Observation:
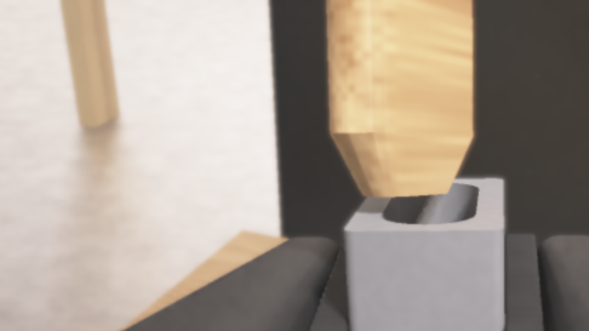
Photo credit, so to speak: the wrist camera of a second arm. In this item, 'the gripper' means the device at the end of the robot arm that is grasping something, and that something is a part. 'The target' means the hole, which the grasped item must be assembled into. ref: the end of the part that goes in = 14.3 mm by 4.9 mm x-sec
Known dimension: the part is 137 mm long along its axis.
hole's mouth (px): [433, 201]
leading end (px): [407, 194]
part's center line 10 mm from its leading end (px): [405, 44]
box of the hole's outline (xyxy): [381, 182, 479, 224]
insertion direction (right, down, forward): [0.01, 0.96, 0.29]
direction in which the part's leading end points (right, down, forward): [0.00, 0.99, 0.14]
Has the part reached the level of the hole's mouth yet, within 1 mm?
yes
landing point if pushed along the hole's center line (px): [407, 205]
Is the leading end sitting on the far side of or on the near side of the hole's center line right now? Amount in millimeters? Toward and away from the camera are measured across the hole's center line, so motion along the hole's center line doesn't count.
1 mm to the near side
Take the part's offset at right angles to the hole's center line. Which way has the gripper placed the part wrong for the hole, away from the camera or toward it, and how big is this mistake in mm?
Toward the camera, 1 mm.
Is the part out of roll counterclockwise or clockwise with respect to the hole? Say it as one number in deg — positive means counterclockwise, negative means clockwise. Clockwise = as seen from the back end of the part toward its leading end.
-24
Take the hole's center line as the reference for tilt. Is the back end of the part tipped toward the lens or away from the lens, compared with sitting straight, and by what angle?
Away from the lens, 8°
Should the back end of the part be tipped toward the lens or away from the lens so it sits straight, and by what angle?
Toward the lens, 8°
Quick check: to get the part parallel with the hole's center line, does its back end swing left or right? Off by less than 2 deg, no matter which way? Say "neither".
neither
